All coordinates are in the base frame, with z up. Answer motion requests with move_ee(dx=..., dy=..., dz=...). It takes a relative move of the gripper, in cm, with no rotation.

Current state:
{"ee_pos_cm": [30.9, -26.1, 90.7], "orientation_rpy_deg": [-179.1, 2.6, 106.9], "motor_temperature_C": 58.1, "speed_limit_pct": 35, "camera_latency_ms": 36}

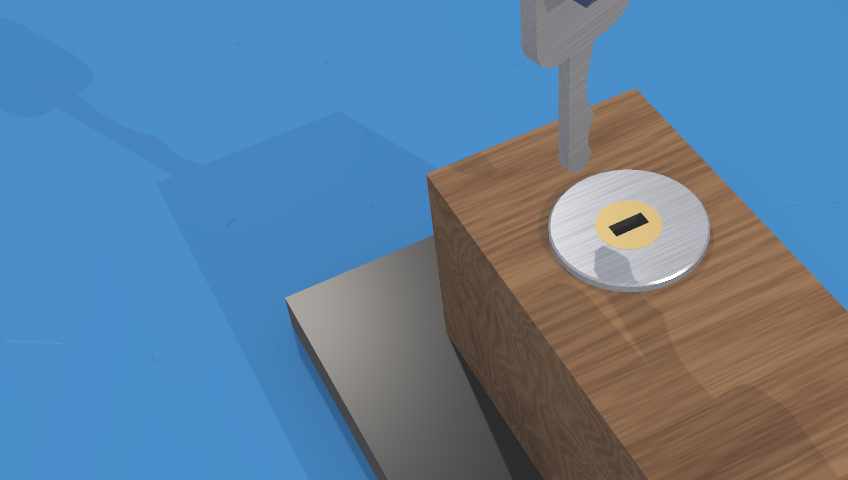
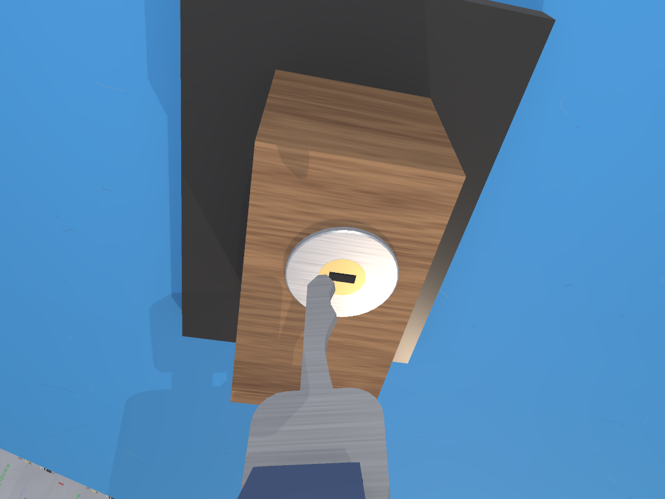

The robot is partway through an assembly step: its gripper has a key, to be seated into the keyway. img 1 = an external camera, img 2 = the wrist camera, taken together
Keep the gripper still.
move_ee(dx=0.0, dy=0.0, dz=0.0)

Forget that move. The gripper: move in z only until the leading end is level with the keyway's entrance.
move_ee(dx=0.0, dy=0.0, dz=-1.1)
